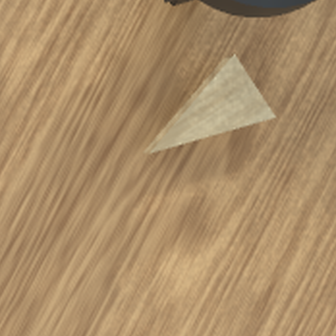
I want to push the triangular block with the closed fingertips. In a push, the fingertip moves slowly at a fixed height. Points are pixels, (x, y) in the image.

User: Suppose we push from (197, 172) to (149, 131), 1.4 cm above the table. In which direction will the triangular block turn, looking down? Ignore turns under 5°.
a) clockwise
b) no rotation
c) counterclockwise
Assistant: a
